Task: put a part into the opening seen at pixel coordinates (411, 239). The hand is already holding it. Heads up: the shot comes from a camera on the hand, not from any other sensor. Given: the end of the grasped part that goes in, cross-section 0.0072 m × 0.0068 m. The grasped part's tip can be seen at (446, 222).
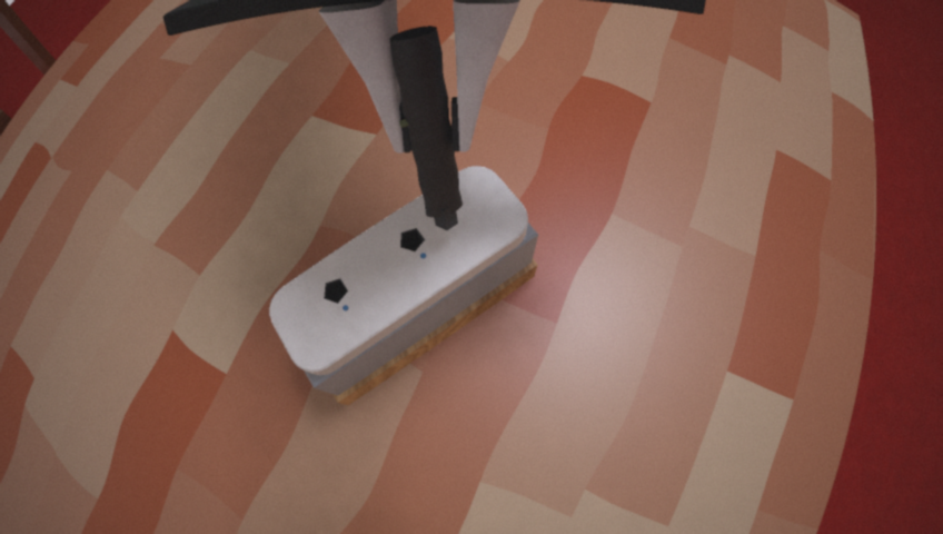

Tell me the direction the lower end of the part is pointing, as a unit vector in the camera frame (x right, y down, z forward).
[0.07, 0.59, 0.81]
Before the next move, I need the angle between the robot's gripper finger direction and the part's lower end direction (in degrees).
10
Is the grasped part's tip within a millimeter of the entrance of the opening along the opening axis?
No
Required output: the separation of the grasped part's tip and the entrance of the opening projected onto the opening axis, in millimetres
9.9
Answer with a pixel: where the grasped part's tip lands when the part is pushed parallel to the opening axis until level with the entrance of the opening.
(449, 235)
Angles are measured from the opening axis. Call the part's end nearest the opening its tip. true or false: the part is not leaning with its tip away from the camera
true
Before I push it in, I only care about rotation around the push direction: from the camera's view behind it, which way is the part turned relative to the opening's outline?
Clockwise
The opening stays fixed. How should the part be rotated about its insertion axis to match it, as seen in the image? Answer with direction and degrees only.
counterclockwise 13 degrees
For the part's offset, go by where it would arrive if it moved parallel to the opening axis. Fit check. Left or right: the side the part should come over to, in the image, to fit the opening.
Left
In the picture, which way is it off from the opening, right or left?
right
